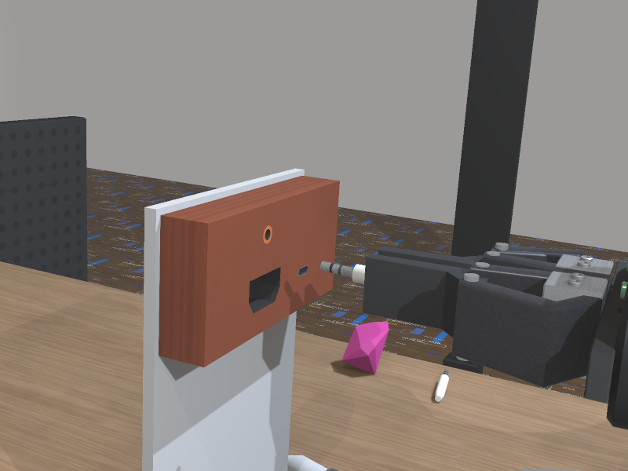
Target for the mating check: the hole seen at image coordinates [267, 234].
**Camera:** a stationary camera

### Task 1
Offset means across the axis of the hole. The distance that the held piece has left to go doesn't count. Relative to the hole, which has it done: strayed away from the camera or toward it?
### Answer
away
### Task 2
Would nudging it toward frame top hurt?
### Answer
No
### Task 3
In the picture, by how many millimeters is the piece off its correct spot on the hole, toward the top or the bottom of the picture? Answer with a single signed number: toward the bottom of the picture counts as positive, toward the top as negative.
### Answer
+7.7 mm
